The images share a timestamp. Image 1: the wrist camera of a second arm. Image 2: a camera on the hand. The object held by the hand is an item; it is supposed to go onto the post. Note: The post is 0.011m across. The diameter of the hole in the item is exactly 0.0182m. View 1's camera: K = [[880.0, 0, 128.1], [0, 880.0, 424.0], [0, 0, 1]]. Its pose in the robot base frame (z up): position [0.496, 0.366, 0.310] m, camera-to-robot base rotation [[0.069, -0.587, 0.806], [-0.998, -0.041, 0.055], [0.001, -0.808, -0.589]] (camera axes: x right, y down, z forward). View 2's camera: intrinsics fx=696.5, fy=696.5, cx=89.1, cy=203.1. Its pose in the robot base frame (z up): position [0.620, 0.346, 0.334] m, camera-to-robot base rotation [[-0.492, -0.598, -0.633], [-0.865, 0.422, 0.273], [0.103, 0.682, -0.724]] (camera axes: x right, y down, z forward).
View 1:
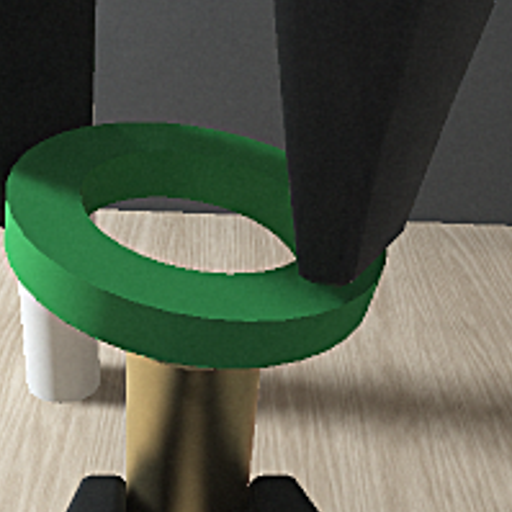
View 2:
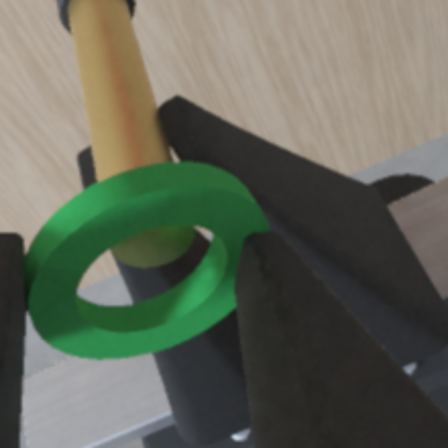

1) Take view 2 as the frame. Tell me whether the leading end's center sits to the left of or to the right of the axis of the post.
left

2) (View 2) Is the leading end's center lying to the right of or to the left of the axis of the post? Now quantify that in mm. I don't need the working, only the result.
left, 1.8 mm

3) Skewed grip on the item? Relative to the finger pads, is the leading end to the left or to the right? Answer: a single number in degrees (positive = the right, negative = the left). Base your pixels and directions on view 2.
-16

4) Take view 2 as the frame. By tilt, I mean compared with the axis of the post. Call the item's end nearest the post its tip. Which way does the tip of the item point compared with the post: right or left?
Left

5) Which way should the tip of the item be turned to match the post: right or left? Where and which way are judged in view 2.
Right

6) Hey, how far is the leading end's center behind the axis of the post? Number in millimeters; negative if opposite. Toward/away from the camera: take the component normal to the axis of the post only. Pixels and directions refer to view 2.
-3.0

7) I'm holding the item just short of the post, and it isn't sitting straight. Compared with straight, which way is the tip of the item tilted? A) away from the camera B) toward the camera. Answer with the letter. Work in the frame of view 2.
B
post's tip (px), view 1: (194, 331)
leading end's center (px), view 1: (188, 254)
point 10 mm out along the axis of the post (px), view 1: (200, 212)
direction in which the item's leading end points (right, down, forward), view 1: [-0.14, 0.73, 0.67]
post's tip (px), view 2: (151, 238)
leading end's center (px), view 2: (140, 255)
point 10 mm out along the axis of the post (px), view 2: (166, 300)
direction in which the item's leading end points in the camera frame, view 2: [-0.28, -0.67, 0.69]
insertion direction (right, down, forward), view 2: [-0.11, -0.69, 0.72]
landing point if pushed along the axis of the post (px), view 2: (134, 225)
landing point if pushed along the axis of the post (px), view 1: (185, 310)

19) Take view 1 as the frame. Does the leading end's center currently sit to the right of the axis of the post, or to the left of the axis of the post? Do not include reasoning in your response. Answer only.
left

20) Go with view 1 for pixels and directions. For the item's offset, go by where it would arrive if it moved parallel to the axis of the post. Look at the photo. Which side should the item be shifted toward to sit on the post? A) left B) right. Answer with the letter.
B
